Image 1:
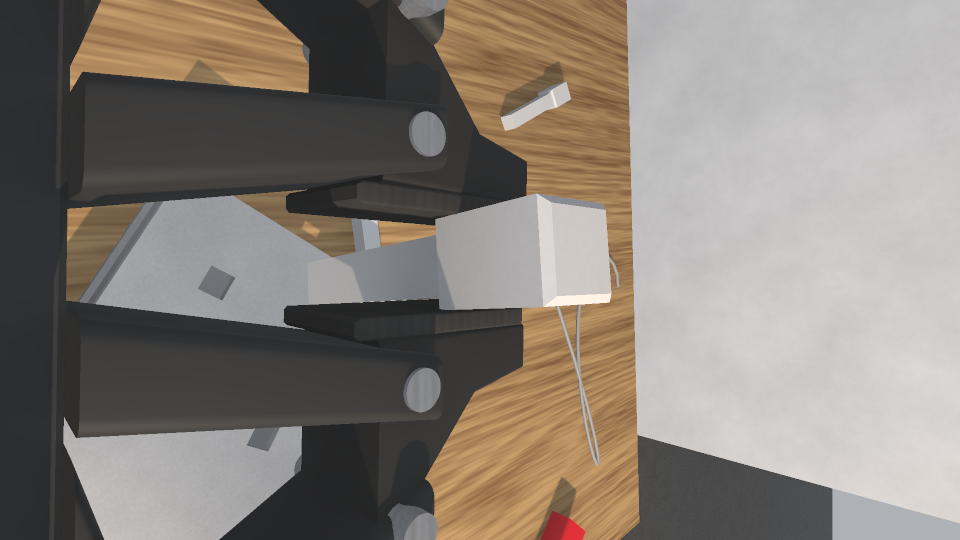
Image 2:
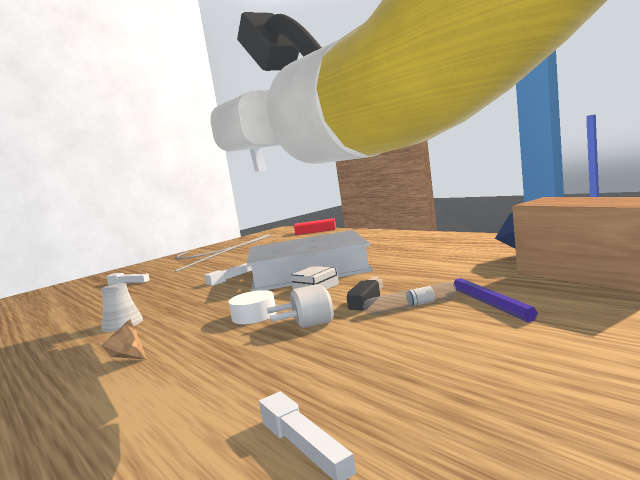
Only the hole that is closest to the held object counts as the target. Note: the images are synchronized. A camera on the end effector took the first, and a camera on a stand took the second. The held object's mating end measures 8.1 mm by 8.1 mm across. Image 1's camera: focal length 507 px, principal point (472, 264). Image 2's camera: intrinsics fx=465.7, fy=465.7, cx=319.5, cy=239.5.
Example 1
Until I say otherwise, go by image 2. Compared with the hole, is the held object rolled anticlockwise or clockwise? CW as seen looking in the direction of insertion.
Anticlockwise
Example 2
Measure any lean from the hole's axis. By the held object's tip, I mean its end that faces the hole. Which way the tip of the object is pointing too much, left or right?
It points too much to the right.
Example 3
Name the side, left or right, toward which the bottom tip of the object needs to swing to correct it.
left
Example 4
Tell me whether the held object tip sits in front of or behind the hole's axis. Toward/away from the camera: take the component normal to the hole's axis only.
In front
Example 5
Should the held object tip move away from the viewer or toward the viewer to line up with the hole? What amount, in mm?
7.2 mm away
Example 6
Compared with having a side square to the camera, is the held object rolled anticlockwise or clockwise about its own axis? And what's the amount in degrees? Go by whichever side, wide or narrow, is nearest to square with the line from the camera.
Unclear from this view: probably between 12 deg clockwise and 42 deg anticlockwise. A closer look or another angle would help.
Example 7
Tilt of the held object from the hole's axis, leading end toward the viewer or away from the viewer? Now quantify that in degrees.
6 deg away
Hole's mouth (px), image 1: (216, 283)
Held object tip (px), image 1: (328, 283)
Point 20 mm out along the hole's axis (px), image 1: (240, 286)
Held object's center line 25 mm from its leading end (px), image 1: (398, 274)
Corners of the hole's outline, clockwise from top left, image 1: (211, 265), (235, 277), (222, 300), (197, 288)
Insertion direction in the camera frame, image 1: [-0.70, -0.02, 0.71]
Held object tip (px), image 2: (260, 170)
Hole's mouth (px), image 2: (275, 253)
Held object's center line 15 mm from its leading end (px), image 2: (257, 154)
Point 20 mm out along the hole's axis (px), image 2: (271, 233)
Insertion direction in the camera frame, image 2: [0.15, 0.97, 0.18]
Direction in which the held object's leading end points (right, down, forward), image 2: [0.20, 0.94, 0.28]
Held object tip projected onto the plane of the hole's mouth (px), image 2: (275, 255)
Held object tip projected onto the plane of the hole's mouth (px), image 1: (195, 272)
